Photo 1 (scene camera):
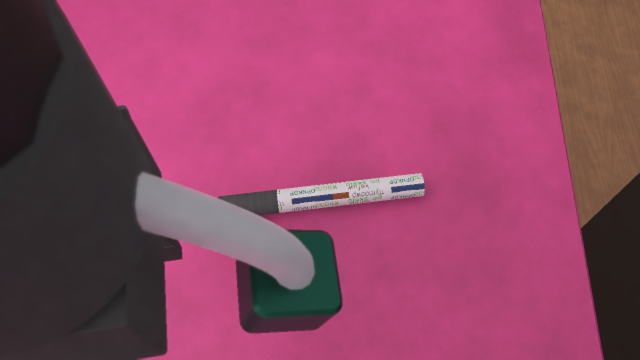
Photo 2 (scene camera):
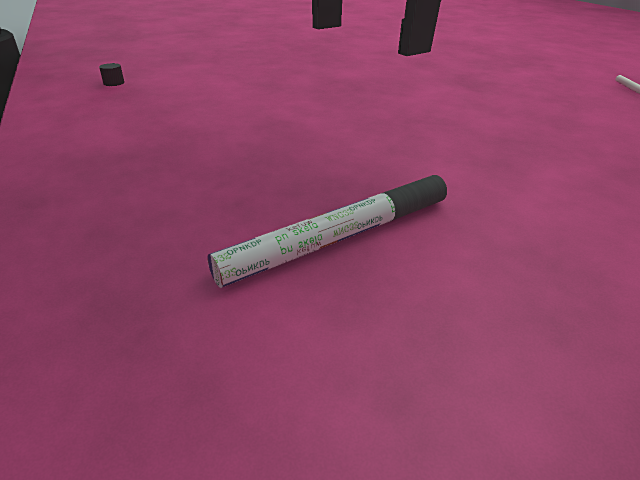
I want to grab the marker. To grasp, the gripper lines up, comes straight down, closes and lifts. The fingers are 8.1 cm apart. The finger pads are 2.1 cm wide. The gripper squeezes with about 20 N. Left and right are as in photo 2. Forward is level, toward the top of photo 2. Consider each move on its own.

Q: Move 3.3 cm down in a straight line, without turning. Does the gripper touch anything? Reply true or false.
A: false

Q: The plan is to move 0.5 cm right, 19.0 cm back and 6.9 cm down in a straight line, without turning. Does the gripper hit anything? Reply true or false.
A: true

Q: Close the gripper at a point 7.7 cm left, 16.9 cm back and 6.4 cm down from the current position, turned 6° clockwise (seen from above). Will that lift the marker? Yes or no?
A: Yes
